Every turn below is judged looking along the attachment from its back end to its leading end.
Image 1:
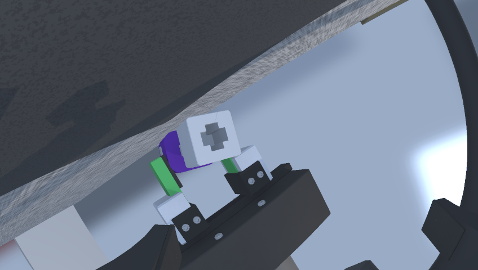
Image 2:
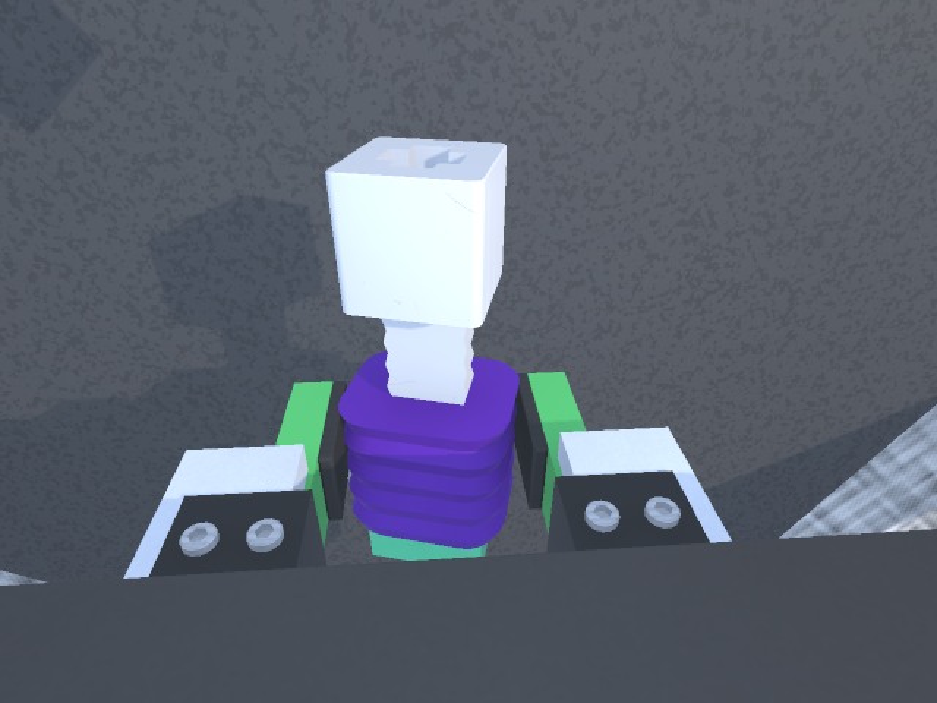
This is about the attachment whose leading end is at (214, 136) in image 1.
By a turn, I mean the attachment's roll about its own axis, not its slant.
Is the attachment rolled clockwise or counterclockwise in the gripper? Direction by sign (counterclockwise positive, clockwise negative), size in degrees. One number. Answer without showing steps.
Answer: 16.0
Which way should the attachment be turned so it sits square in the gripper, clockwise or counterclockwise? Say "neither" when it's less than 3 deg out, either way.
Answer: clockwise
